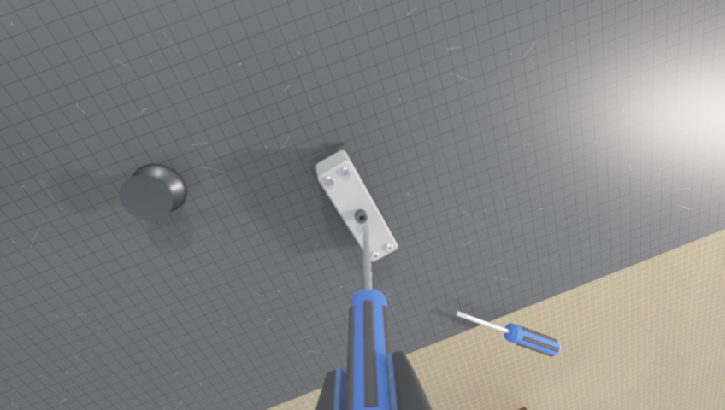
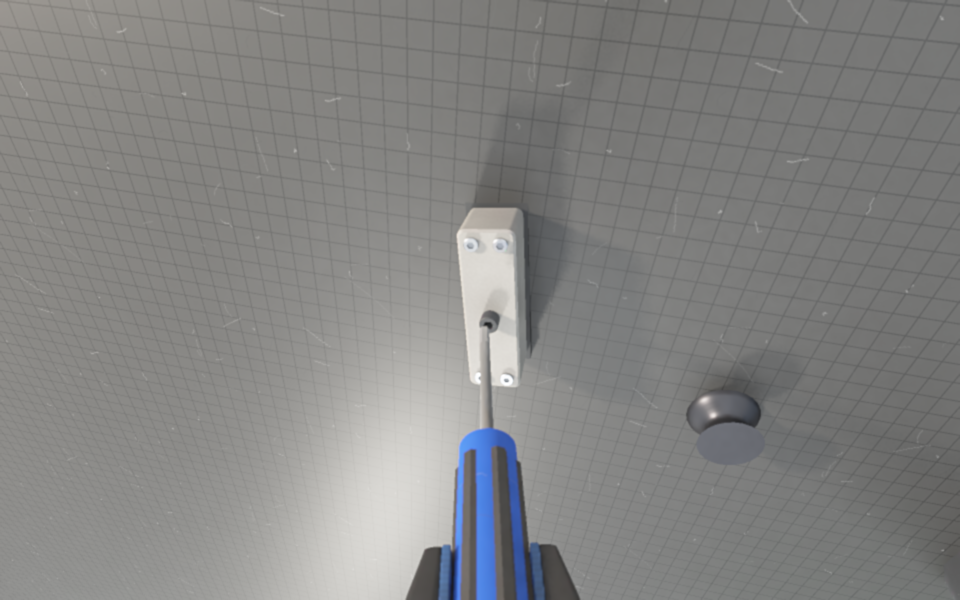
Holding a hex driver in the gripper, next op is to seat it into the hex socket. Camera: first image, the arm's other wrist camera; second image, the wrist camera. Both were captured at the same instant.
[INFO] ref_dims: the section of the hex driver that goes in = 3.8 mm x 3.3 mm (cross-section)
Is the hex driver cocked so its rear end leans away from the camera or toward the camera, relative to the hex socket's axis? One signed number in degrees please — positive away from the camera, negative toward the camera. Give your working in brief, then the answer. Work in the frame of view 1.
Tip at (365, 226)
50 mm back along its center line: (367, 285)
If it were straight, that would be at (387, 276)
The difference has a component of 1.7 px away from the camera
At about 1.66 px/mm, that's 1.7 / 1.66 = 1.0 mm
Its rear end leans asin(1.0 / 50) = 1° that way, so its tip points toward the camera
So: +1

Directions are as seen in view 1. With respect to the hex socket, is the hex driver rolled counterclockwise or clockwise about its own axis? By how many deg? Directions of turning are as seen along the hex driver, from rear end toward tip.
Unclear from this view: probably between 11° clockwise and 18° counterclockwise. A closer look or another angle would help.

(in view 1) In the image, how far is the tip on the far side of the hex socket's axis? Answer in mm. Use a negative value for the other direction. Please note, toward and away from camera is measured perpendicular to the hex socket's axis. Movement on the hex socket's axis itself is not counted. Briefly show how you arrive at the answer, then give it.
View 1: tip at (365, 226), hex socket at (361, 218)
View 2: tip at (484, 329), hex socket at (488, 325)
Let g be the gap along the axis, d the offset away from view 1's camera, and s the offset to the right in view 1
s ≈ 0.5 mm
In view 1 it looks 5.3 mm out along the axis: 0.49 g + 0.87 d = 5.3
In view 2 it looks 1.9 mm out along the axis: 0.57 g - 0.8 d + 0.16 s = 1.9
Solving: g = 6.6 mm, d = 2.4 mm
So: +2.4

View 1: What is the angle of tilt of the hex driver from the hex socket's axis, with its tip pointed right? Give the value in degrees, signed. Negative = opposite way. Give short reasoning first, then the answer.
Tip at (365, 226)
50 mm back along its center line: (367, 285)
If it were straight, that would be at (387, 276)
The difference has a component of 21.4 px left
At about 2.13 px/mm, that's 21.4 / 2.13 = 10.0 mm
Its rear end leans asin(10.0 / 50) = 12° that way, so its tip points right
So: +12
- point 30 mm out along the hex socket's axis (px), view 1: (372, 243)
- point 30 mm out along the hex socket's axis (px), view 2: (472, 373)
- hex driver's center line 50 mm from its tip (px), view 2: (486, 422)
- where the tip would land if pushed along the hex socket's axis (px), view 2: (487, 320)
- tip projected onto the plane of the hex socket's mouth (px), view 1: (363, 221)

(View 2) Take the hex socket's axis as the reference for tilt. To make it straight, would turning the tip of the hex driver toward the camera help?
Yes

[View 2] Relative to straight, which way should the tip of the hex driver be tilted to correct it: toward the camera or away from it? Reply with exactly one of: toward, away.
toward
